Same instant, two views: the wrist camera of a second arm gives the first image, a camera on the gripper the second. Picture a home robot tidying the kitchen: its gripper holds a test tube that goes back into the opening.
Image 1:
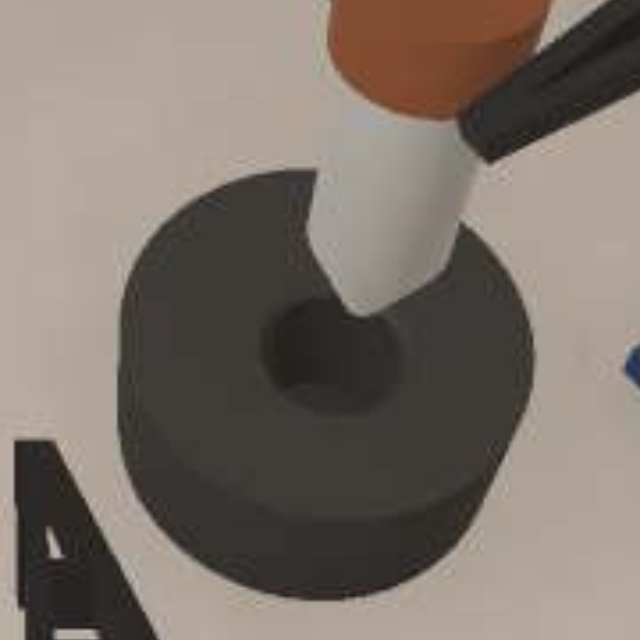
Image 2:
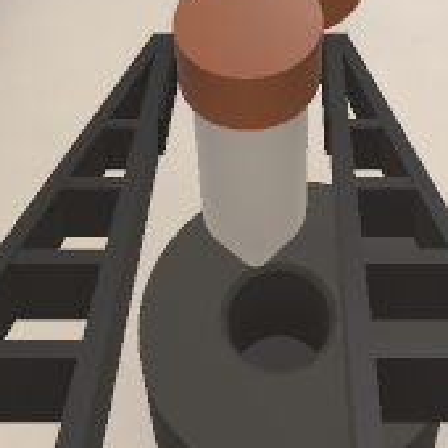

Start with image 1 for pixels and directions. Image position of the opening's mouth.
(335, 348)
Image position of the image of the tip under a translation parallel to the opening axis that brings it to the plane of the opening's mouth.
(343, 373)
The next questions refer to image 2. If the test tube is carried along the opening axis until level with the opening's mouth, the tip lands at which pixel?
(257, 308)
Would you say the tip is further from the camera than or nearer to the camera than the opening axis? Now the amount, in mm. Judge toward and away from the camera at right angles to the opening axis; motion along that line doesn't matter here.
further, 1.5 mm
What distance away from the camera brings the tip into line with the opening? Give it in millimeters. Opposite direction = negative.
-1.5
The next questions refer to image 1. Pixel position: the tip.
(361, 302)
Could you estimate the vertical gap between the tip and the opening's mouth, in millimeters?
18.6 mm
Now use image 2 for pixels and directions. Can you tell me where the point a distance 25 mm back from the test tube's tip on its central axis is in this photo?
(253, 172)
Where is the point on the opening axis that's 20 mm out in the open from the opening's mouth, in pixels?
(277, 258)
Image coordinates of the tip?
(256, 255)
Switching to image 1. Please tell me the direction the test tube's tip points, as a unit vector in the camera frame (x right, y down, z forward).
[0.06, 0.58, 0.81]
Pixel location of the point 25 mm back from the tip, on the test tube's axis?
(390, 188)
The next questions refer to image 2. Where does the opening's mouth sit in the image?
(278, 315)
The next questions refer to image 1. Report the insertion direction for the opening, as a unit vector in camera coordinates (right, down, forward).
[0.06, 0.58, 0.81]
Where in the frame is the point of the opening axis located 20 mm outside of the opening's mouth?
(354, 271)
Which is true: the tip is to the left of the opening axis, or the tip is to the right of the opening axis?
right
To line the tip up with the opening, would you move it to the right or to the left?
left
